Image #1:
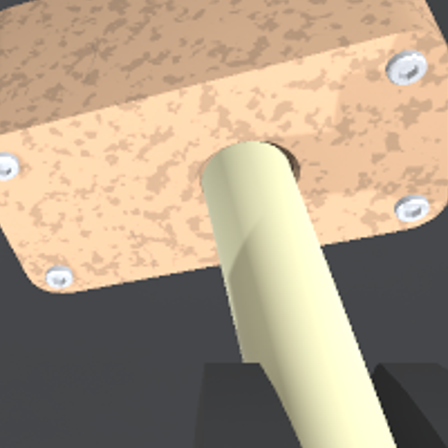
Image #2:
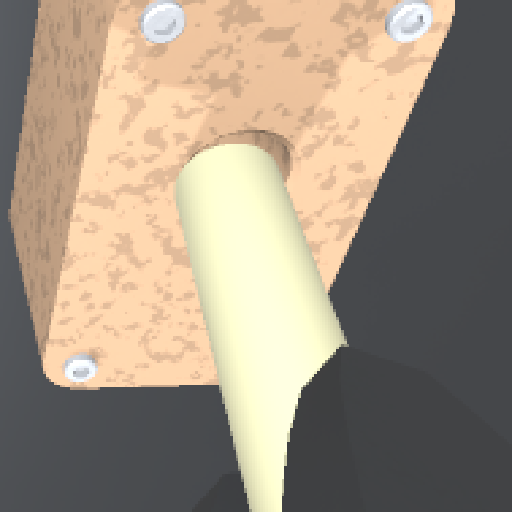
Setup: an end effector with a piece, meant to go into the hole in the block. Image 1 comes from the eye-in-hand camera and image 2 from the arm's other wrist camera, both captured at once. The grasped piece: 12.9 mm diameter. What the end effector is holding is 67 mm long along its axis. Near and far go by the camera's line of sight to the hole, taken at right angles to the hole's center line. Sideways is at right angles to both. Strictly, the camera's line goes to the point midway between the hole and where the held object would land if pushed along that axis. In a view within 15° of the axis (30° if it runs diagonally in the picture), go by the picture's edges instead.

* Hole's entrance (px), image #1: (246, 179)
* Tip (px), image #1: (245, 177)
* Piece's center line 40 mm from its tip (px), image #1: (306, 379)
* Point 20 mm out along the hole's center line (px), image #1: (265, 280)
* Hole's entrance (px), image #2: (237, 181)
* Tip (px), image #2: (227, 187)
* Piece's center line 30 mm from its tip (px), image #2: (280, 356)
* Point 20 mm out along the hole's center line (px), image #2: (291, 293)
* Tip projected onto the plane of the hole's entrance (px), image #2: (224, 181)
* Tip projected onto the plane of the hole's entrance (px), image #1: (244, 172)

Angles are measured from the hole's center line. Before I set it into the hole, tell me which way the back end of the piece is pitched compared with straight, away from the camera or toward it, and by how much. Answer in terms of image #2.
Toward the camera by 7.2°

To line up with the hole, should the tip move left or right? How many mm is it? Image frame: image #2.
Right, 1 mm

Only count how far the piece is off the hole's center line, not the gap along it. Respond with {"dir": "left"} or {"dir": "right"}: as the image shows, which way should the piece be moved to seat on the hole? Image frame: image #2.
{"dir": "right"}

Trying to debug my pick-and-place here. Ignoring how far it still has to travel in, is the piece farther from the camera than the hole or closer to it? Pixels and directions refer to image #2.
Closer

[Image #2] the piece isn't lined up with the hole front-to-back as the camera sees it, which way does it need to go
back, away from the camera
